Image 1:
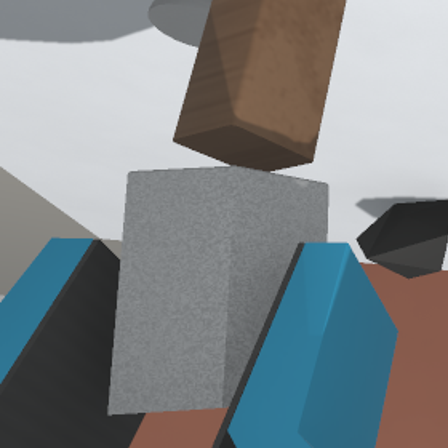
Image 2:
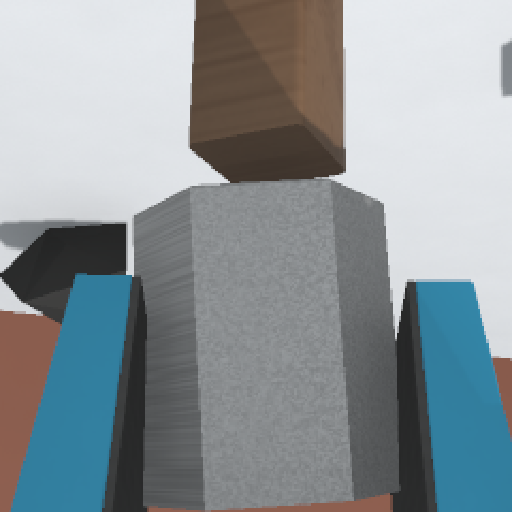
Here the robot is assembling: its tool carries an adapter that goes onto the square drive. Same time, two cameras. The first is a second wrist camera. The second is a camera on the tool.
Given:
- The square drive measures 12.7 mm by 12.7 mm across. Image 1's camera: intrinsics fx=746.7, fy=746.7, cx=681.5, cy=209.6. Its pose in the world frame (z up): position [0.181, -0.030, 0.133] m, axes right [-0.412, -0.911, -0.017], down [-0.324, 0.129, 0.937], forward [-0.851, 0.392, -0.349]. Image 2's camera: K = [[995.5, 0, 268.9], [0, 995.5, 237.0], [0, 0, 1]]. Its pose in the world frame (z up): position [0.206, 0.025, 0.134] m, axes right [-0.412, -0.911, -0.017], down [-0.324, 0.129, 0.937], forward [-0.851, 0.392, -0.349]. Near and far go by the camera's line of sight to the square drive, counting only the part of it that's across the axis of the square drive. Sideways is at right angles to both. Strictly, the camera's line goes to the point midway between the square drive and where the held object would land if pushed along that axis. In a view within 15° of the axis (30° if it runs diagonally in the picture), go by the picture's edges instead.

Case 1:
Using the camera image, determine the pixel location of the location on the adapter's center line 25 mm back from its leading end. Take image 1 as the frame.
(223,375)
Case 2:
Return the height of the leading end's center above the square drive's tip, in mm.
5.0 mm
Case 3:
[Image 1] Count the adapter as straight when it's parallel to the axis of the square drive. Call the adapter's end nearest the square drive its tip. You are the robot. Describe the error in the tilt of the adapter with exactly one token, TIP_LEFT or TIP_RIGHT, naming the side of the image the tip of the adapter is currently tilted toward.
TIP_LEFT
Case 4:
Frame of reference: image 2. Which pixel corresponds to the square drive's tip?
(268,159)
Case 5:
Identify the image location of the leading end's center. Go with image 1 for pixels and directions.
(233,187)
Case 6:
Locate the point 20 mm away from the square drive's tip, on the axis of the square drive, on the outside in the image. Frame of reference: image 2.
(265,348)
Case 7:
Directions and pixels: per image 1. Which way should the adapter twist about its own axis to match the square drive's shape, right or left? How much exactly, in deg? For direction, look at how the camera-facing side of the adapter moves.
Right, 35 deg
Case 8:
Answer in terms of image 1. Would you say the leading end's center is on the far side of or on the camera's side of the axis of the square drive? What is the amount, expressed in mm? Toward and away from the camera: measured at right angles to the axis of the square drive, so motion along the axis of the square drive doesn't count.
Far side, 1.3 mm
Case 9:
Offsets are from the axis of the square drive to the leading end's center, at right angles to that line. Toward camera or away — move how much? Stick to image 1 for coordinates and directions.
1.3 mm toward the camera.
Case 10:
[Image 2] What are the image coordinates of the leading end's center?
(258,207)
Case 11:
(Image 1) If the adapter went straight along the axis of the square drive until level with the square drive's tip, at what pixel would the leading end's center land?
(241,154)
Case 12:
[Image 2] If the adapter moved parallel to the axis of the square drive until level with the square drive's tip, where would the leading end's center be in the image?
(259,163)
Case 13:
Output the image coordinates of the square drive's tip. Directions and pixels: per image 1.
(244,151)
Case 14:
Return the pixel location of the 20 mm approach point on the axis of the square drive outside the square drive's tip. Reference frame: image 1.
(210,293)
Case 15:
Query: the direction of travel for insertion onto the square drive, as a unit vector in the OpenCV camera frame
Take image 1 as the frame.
[0.02, -0.94, 0.35]
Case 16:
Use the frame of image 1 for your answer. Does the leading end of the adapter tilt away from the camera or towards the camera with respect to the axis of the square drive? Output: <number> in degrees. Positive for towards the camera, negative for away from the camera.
6
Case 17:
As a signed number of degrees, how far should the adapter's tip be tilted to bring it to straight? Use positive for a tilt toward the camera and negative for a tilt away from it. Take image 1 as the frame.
-6°
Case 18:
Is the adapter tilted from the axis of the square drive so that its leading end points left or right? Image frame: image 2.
Left
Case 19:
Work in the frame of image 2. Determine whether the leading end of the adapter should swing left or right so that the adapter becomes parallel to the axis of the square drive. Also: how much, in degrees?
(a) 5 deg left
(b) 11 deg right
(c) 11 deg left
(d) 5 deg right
d
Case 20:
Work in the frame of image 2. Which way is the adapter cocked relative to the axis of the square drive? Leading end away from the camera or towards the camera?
Towards
